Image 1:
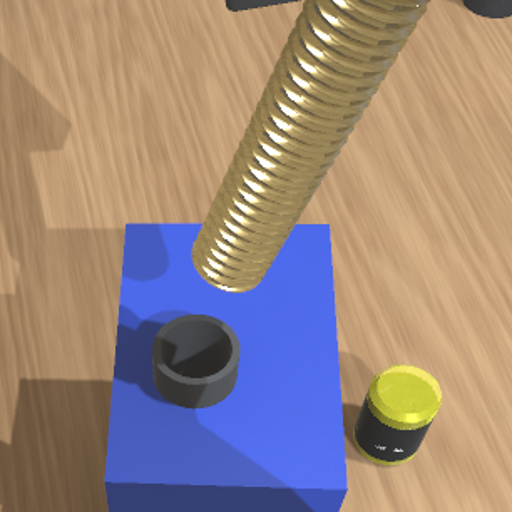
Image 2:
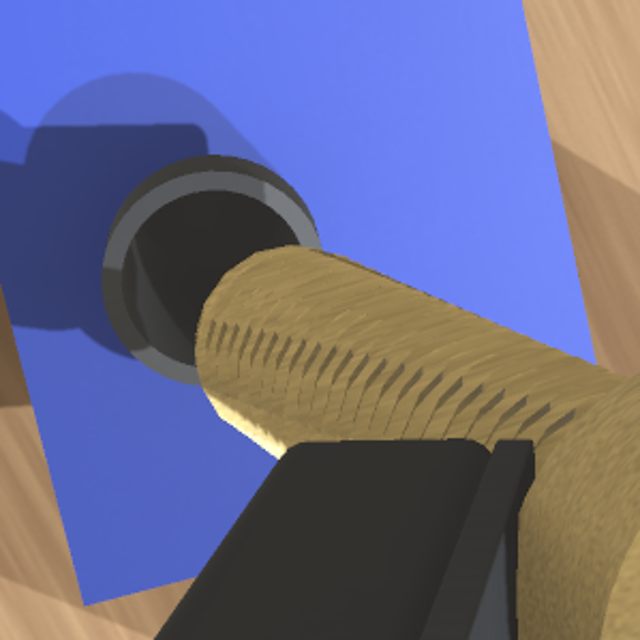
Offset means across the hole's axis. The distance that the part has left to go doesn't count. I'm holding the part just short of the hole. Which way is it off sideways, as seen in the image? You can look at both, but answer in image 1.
Right.

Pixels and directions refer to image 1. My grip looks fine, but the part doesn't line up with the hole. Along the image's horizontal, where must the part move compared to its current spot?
To the left of it.

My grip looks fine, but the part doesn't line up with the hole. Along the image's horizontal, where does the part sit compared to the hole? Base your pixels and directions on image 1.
To the right of it.

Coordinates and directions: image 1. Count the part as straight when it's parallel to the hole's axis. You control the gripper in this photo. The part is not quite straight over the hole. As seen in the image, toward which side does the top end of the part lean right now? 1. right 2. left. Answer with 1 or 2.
1

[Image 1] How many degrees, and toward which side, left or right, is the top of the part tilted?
17 degrees, right
